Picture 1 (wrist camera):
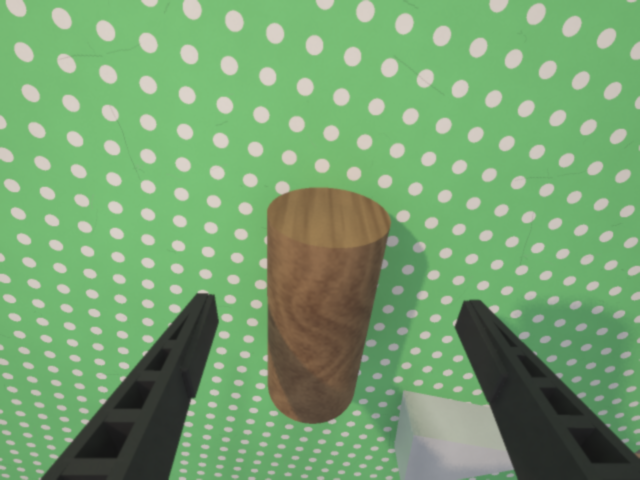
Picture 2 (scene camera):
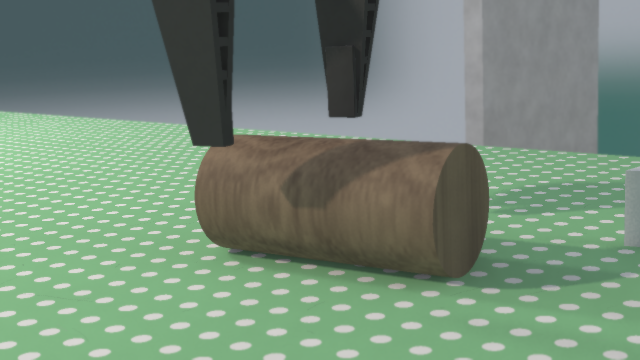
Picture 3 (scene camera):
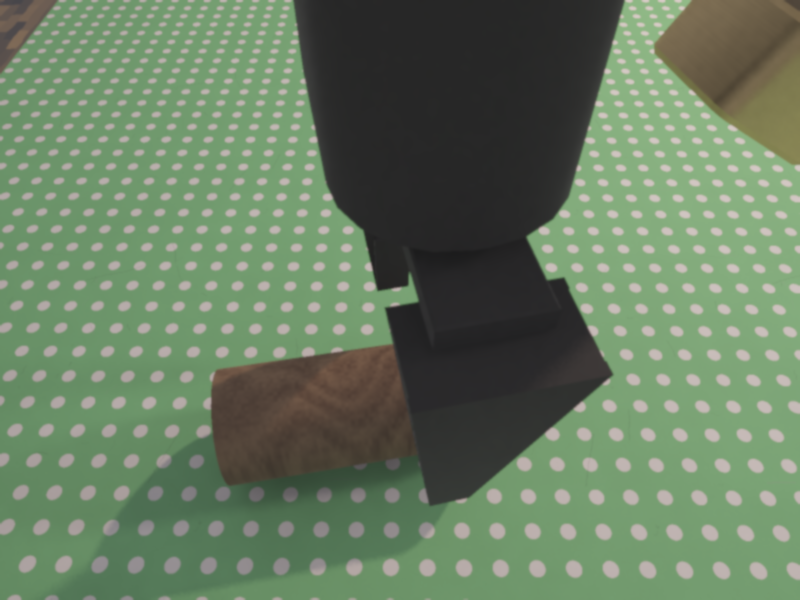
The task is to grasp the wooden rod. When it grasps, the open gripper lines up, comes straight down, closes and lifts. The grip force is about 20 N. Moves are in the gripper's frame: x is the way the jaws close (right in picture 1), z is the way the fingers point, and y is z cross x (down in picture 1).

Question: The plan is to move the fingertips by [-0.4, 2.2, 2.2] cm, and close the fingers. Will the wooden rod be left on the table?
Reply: No.
